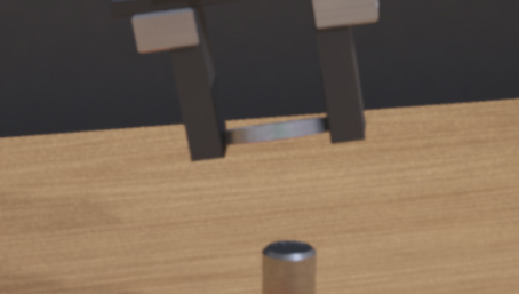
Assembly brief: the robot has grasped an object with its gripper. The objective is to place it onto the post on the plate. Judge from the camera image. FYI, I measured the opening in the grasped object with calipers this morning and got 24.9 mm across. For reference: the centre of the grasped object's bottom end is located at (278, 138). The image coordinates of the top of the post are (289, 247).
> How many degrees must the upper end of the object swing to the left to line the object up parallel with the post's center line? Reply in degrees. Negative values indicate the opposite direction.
-8.1

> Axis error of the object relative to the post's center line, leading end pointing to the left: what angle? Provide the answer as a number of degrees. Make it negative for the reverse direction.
-8.1

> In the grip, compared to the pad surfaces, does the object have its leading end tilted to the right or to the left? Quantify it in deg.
0.0°

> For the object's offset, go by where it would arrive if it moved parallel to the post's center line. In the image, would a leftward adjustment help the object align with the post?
No

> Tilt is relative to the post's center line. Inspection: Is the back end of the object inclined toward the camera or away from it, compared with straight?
The back end is inclined 12.7° away from the camera.

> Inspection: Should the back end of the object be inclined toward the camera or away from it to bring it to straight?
The back end should be inclined 12.7° toward the camera.
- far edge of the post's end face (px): (289, 240)
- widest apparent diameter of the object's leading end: 106 px
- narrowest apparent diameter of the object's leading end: 3 px
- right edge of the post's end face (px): (312, 247)
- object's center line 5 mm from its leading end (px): (276, 125)
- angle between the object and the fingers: 18.1°
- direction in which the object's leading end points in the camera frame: [0.13, 0.99, 0.09]
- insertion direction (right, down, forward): [-0.02, 0.95, 0.31]
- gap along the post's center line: 43.5 mm
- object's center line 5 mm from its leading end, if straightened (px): (278, 125)
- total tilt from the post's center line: 15.1°
